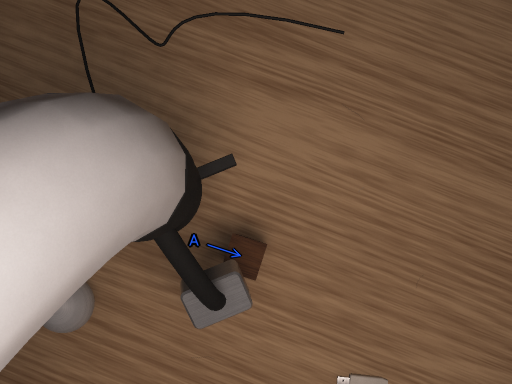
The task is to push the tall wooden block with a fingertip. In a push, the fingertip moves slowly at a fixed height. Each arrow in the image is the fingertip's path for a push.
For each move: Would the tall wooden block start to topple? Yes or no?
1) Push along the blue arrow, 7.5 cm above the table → Yes
